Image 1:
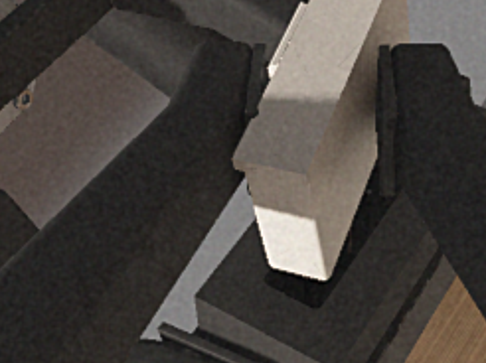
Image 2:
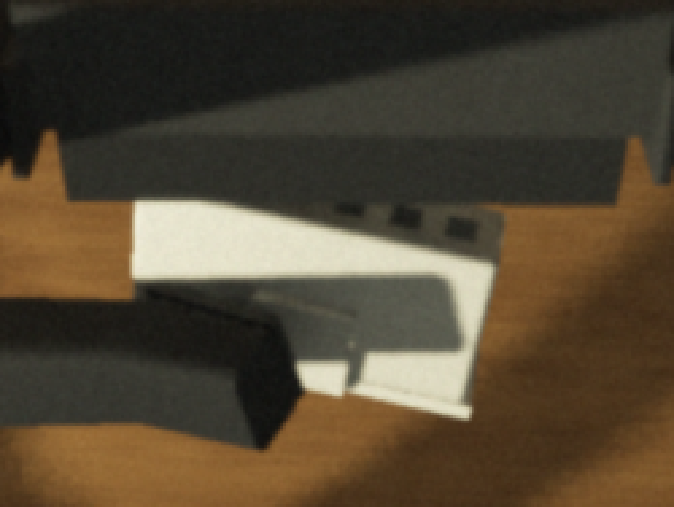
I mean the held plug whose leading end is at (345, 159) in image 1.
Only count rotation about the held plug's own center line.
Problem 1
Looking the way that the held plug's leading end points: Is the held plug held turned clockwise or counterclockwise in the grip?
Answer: Clockwise
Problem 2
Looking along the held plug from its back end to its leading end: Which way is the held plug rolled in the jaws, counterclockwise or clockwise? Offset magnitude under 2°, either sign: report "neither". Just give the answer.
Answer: Clockwise
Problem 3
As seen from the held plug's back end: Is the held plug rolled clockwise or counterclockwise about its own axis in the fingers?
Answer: Clockwise
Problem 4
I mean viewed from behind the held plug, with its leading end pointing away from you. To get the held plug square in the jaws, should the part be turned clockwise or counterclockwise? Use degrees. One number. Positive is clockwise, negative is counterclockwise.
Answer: -19
